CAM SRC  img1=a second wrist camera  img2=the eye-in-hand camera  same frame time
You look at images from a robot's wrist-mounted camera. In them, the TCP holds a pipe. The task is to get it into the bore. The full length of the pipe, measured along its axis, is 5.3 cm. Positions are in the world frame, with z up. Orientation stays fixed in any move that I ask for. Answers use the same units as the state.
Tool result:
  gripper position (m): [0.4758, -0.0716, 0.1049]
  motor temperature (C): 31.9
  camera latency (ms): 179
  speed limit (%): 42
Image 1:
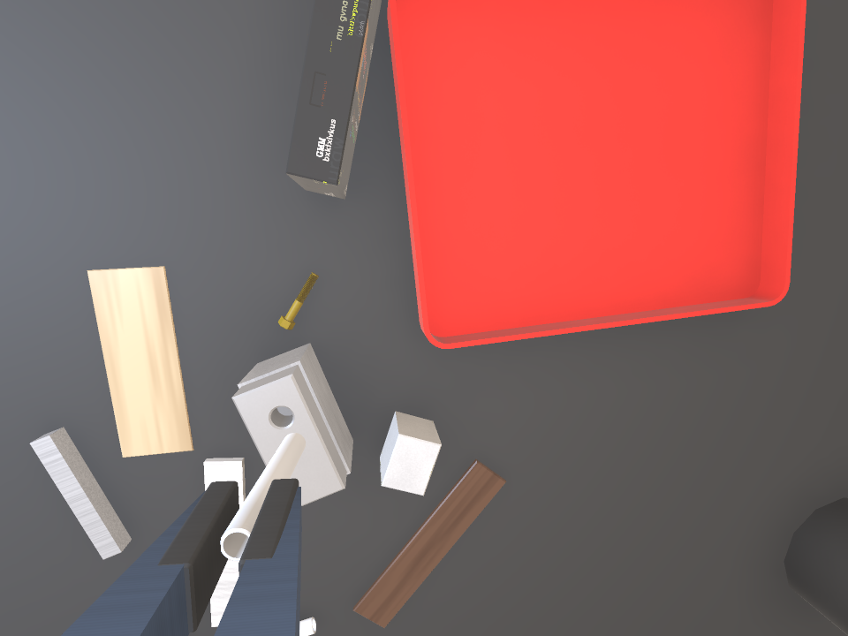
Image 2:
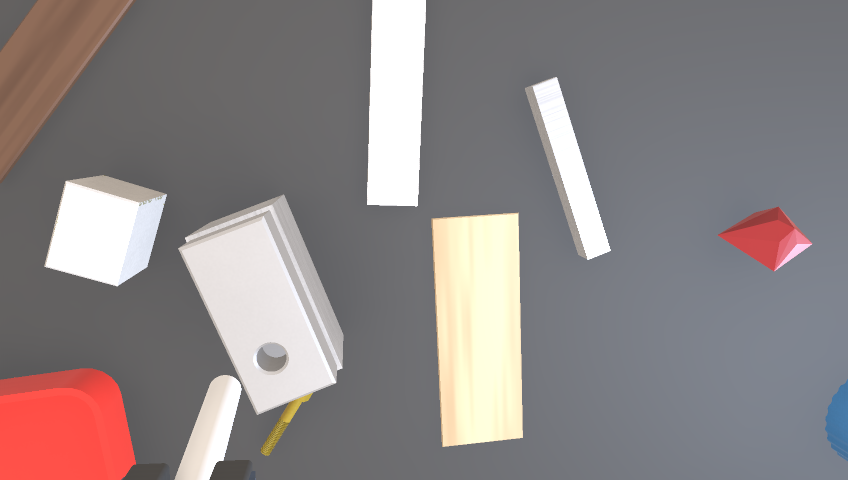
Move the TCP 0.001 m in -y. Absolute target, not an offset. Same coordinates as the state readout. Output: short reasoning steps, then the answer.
Now at [0.4758, -0.0716, 0.1049]
Move by [0.0000, -0.0010, 0.0000]
x: 0.4758 + 0.0000 = 0.4758
y: -0.0716 - 0.0010 = -0.0726
z: 0.1049 + 0.0000 = 0.1049
So: [0.4758, -0.0726, 0.1049]
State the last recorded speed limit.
42%
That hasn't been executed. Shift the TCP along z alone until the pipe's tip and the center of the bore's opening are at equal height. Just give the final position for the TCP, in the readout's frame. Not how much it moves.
[0.4758, -0.0716, 0.0840]
